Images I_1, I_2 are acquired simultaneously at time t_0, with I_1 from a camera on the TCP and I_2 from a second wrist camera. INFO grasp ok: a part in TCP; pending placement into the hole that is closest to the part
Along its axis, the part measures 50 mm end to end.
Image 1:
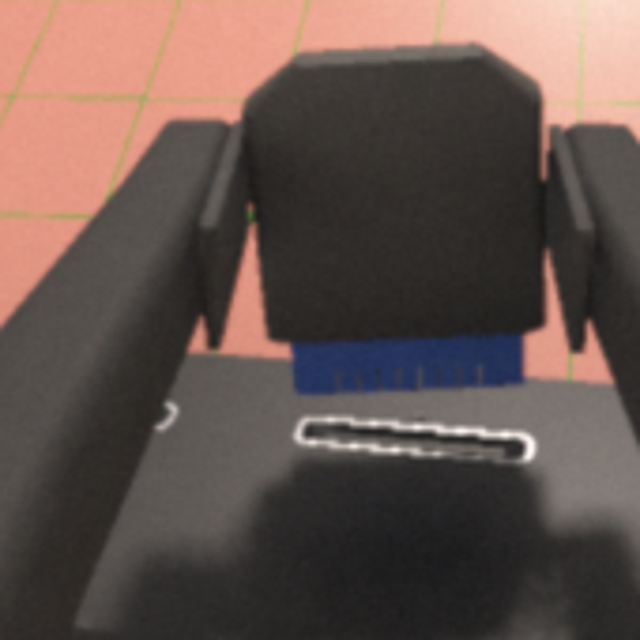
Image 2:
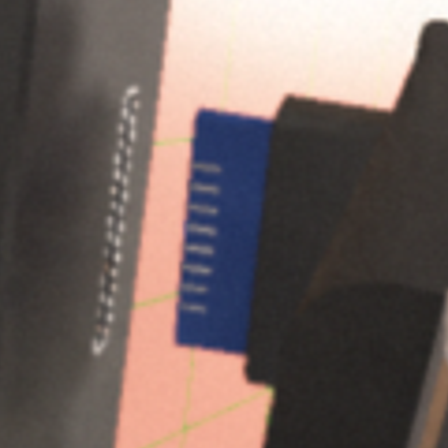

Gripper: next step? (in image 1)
Roll the part 11° clockwise, as seen from its rear end. Shift the part 1.1 mm towards the camera. Then slide it straight in.
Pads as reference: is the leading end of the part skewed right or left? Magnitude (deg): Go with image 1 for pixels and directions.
4° right
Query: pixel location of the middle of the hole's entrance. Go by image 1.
(412, 439)
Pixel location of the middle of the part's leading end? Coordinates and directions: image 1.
(410, 382)
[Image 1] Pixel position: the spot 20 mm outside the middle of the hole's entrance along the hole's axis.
(405, 319)
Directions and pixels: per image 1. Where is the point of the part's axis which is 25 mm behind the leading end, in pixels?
(400, 227)
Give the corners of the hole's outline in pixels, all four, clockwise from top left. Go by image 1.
(305, 419), (530, 438), (527, 460), (297, 440)
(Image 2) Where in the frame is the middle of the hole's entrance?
(115, 221)
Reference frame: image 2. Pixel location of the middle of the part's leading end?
(185, 229)
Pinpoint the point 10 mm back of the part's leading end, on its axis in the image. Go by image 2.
(262, 241)
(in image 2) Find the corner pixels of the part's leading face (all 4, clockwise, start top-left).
(200, 103), (179, 332), (171, 348), (193, 114)
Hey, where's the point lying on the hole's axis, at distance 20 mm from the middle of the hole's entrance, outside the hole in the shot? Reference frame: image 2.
(270, 245)
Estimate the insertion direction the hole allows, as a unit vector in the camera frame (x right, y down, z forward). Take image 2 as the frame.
[-0.99, -0.16, 0.02]
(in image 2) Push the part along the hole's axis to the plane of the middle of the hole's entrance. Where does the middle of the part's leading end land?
(118, 218)
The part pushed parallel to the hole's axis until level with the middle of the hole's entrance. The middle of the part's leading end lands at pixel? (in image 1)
(413, 434)
